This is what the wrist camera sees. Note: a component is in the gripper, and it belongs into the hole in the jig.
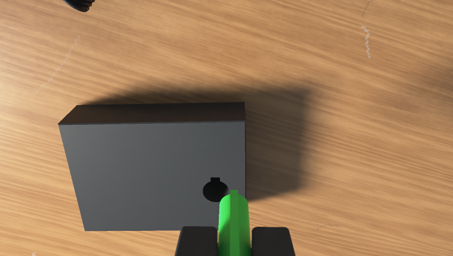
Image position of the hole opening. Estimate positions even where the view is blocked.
(215, 191)
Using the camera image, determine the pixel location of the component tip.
(234, 205)
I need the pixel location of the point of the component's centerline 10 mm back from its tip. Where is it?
(234, 229)
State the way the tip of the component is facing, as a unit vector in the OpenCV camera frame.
[0.03, -0.43, 0.90]
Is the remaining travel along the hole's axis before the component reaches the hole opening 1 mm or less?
no
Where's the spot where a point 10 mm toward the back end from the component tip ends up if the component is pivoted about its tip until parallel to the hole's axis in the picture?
(234, 229)
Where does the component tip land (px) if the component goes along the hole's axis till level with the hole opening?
(233, 166)
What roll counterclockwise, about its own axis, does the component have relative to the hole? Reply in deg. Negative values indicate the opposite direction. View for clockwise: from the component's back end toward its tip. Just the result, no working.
-1
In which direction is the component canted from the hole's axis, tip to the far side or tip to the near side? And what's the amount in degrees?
0°
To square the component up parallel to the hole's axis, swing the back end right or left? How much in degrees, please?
0°
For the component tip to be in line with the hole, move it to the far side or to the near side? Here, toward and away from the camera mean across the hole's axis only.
far side
